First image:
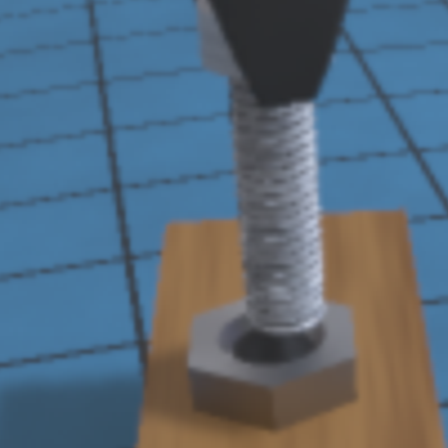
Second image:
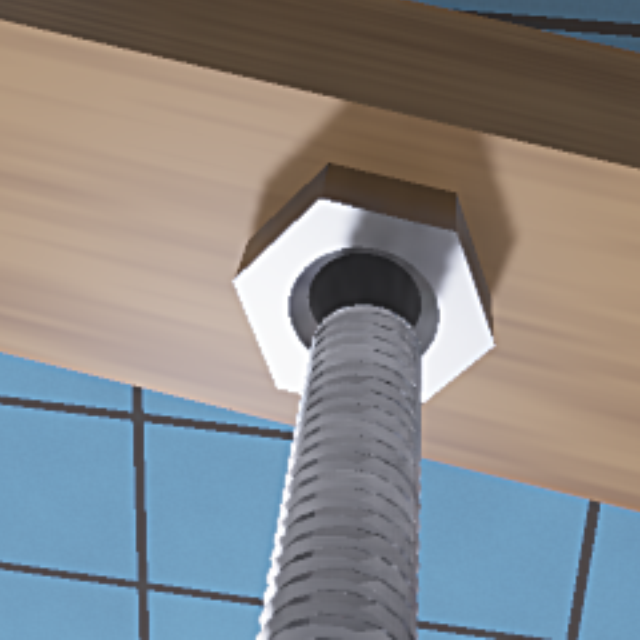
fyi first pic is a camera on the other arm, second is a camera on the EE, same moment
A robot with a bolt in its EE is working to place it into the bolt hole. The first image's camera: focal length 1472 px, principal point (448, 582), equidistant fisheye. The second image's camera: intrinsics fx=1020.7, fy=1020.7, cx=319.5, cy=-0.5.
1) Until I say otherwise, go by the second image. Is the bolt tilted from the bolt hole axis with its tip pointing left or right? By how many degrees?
left, 1.0 degrees
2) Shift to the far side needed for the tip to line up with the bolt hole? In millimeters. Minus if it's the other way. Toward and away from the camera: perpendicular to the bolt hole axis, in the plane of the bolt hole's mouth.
-2.3
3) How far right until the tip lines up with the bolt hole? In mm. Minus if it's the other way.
-0.9
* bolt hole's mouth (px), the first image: (271, 335)
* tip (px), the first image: (285, 315)
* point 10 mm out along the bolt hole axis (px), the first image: (267, 278)
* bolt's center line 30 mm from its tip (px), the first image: (273, 130)
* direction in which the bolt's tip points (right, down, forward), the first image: [0.00, 0.76, 0.65]
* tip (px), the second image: (366, 349)
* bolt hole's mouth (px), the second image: (363, 313)
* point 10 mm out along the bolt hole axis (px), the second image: (354, 376)
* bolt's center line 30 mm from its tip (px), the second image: (341, 602)
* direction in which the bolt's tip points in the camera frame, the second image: [0.11, -0.33, 0.94]
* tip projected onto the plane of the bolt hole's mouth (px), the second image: (368, 332)
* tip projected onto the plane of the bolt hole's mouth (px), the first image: (286, 331)
